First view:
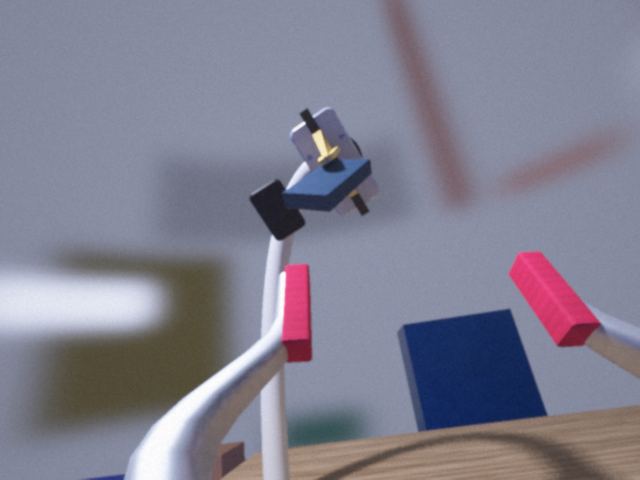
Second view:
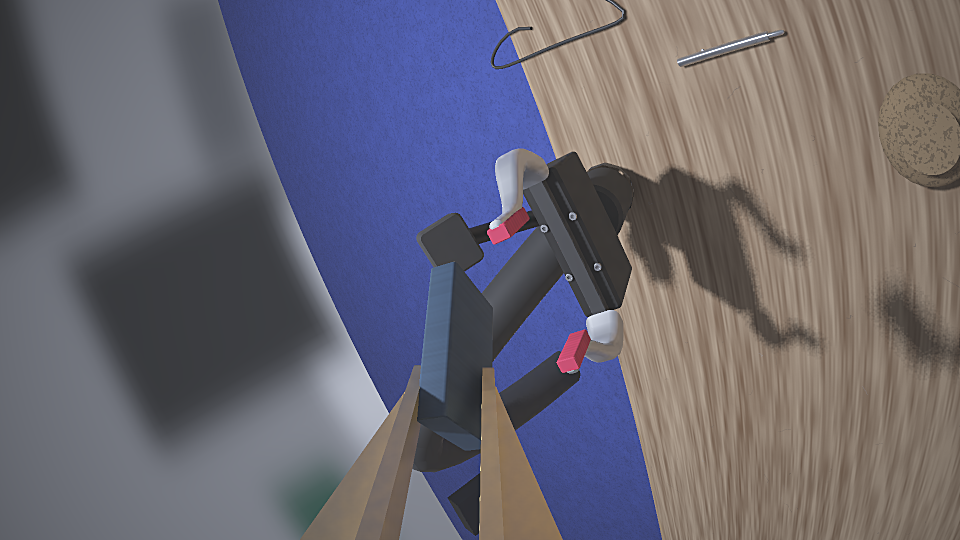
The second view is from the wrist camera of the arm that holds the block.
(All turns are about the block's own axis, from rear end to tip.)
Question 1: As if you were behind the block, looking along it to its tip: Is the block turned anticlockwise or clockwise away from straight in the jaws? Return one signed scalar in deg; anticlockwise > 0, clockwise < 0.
26.1
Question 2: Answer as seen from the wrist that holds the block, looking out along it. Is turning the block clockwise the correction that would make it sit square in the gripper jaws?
Yes
